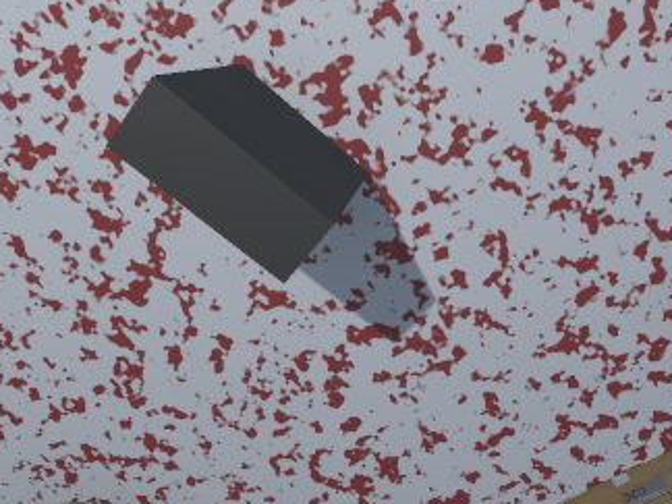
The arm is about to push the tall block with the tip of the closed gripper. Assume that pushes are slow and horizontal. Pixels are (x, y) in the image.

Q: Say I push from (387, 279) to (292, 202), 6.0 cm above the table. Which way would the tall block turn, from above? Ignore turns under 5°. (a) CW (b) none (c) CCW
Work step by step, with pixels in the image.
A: In the image, it goes mostly left.
The center of mass is at (260, 161). Projected to the push's height, it's at (249, 169).
The push's line passes through the center of mass.
Pushing left, through the center of mass, slides it with almost no turn.
Answer: b
